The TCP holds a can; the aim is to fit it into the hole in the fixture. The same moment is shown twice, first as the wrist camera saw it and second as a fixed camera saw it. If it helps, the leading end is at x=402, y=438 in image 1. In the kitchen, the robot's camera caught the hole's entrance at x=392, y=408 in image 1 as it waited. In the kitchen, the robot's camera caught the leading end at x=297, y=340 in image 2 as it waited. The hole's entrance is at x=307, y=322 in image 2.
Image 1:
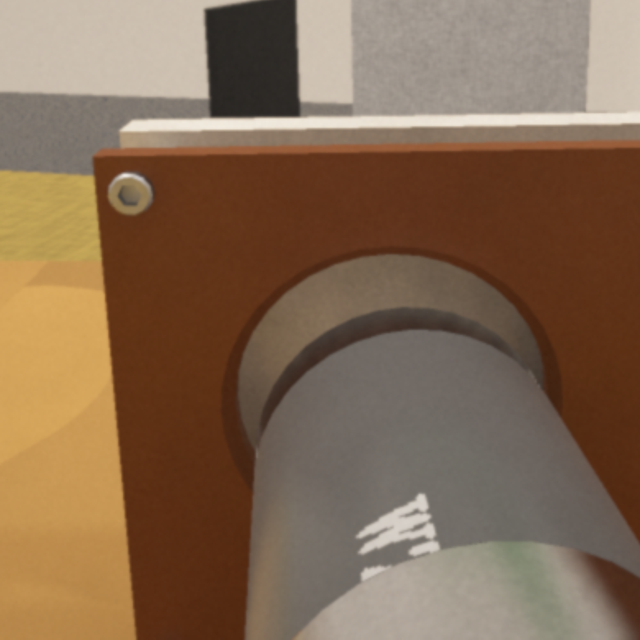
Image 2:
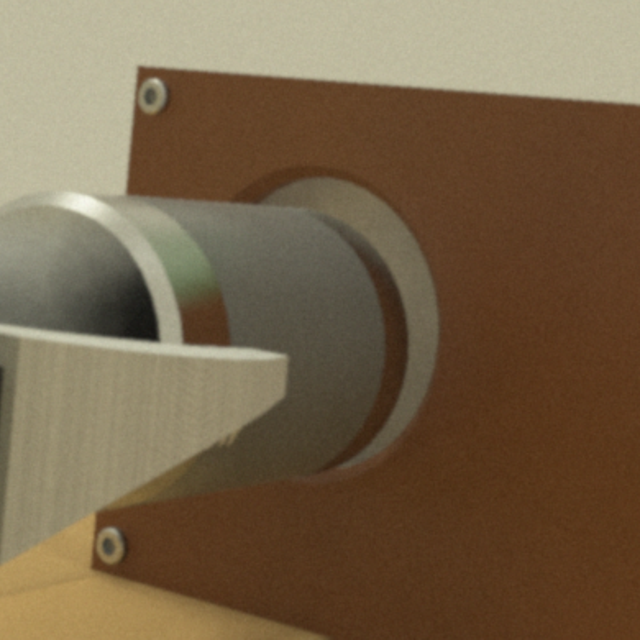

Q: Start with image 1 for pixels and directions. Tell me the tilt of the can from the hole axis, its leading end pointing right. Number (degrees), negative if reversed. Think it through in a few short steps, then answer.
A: Leading end at x=402, y=438
30 mm back along its center line: x=436, y=570
If it were straight, that would be at x=414, y=579
The difference has a component of 22.6 px right
At about 8.37 px/mm, that's 22.6 / 8.37 = 2.7 mm
Its tail end leans asin(2.7 / 30) = 5° that way, so its leading end points left
Answer: -5
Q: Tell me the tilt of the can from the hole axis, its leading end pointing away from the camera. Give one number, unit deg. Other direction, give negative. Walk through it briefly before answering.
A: Leading end at x=402, y=438
30 mm back along its center line: x=436, y=570
If it were straight, that would be at x=414, y=579
The difference has a component of 6.3 px toward the camera
At about 7.18 px/mm, that's 6.3 / 7.18 = 0.9 mm
Its tail end leans asin(0.9 / 30) = 2° that way, so its leading end points away from the camera
Answer: 2
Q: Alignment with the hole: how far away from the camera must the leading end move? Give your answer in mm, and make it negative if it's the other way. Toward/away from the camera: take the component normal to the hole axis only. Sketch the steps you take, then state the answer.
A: Image 1: leading end at x=402, y=438, hole at x=392, y=408
Image 2: leading end at x=297, y=340, hole at x=307, y=322
Let g be the gap along the axis, d the offset away from image 1's camera, and s the offset to the right in image 1
s ≈ 1.1 mm
In image 1 it looks 4.6 mm out along the axis: 0.5 g + 0.86 d - 0.01 s = 4.6
In image 2 it looks 2.9 mm across the axis (down is positive): 0.99 d + 0.13 s = 2.9
Solving: g = 4.4 mm, d = 2.8 mm
Answer: -2.8
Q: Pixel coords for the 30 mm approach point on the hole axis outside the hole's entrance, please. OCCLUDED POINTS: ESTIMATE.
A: x=401, y=535
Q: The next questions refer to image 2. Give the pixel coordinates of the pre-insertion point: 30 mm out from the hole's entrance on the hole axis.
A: x=197, y=330
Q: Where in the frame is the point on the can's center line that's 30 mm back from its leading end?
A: x=198, y=345
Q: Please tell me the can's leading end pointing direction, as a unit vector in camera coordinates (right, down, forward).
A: [0.49, 0.11, 0.86]
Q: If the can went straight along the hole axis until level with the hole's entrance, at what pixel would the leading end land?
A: x=312, y=339
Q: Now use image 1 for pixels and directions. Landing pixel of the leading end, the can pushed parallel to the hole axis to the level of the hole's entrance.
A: x=400, y=423
